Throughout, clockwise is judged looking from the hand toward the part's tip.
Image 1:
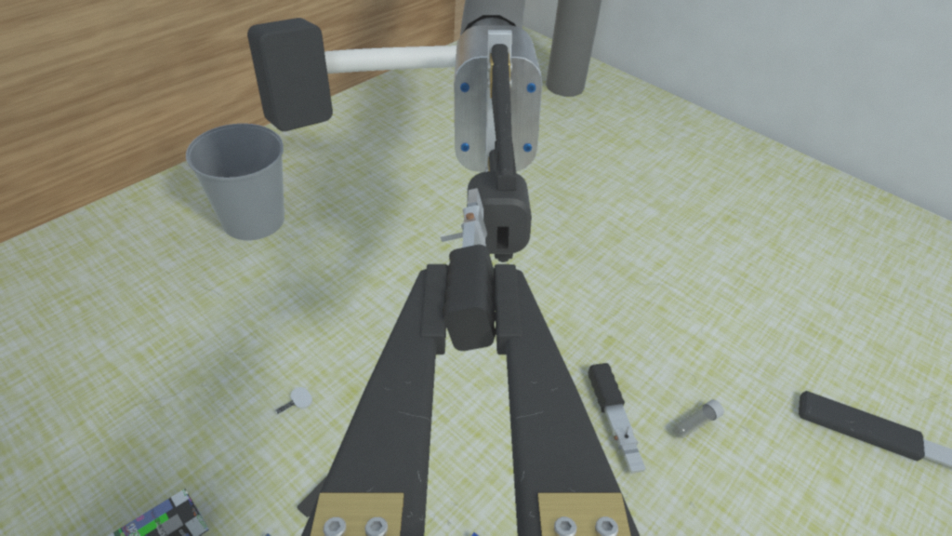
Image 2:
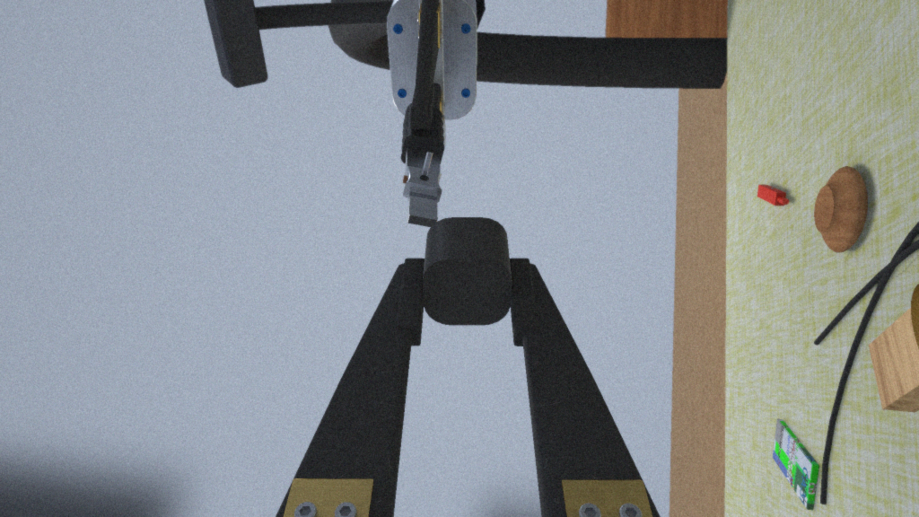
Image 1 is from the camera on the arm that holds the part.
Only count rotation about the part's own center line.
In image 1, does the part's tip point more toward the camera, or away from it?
Away

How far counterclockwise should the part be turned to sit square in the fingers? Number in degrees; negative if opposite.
-14.9

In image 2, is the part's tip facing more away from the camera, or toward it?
Toward

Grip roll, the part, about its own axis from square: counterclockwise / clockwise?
Counterclockwise
